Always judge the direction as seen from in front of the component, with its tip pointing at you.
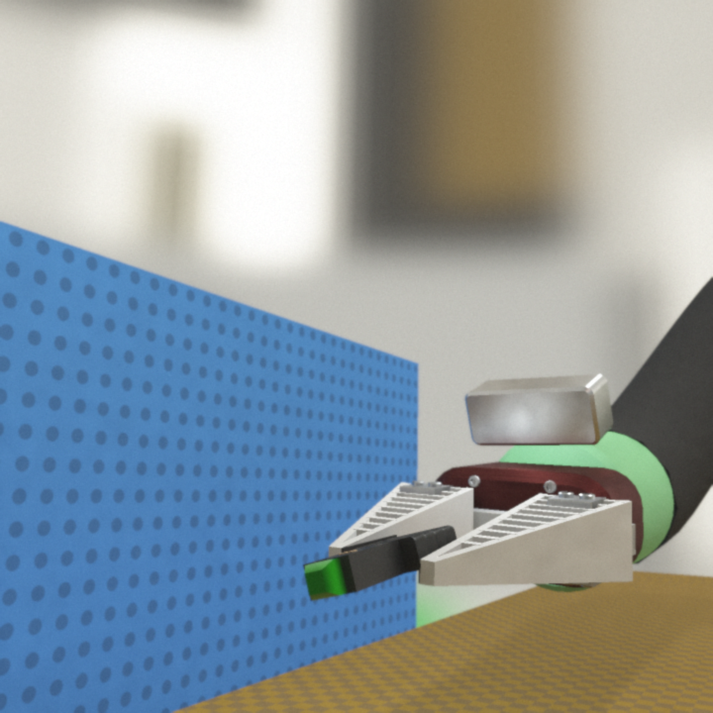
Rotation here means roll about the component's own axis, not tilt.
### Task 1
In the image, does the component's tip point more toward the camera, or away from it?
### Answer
toward

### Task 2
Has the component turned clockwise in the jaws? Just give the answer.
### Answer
no
